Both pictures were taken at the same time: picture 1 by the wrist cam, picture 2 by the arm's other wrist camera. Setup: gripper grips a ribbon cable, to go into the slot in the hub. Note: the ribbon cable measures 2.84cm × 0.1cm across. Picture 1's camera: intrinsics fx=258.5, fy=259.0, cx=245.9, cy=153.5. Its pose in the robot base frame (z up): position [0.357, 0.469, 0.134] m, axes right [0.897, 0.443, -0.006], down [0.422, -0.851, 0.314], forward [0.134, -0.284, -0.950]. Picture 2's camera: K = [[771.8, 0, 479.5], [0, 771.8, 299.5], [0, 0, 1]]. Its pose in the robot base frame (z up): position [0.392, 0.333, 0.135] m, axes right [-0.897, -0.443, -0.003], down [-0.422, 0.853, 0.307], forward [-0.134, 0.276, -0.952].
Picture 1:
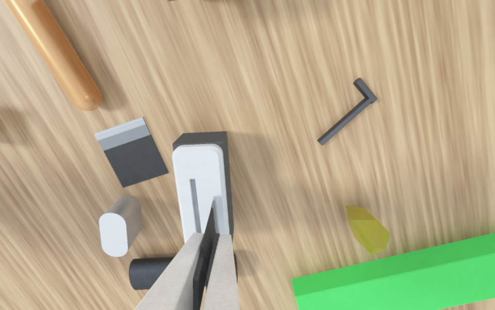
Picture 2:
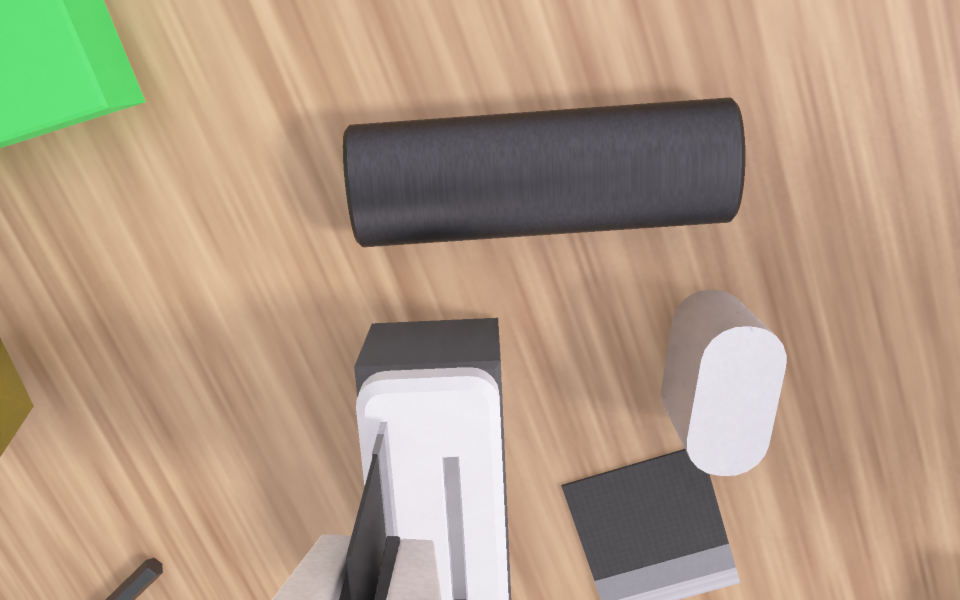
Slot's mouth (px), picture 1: (196,208)
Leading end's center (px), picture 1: (217,223)
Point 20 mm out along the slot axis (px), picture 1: (186,234)
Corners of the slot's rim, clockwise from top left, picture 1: (189,179), (195,179), (201,235), (196,235)
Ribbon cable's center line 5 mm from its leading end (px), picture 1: (216,229)
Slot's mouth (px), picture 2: (455,539)
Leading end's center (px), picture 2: (391,503)
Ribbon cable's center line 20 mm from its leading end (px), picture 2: (375,585)
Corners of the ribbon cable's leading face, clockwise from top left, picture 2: (380,423), (387,422), (402,577), (395,578)
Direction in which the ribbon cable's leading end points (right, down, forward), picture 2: [0.00, -0.30, 0.95]
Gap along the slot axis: 0.8 mm
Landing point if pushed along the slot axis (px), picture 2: (392,500)
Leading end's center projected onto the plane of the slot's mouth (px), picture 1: (217,222)
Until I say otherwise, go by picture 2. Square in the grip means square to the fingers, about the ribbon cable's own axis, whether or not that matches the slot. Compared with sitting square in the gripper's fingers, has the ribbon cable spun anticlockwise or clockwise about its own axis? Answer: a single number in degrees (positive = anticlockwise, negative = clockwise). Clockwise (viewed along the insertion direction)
6.5
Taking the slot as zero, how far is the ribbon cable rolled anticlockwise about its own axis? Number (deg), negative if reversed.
0.2
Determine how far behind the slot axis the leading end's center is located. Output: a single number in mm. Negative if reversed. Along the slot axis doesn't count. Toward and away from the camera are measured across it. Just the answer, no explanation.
-5.9
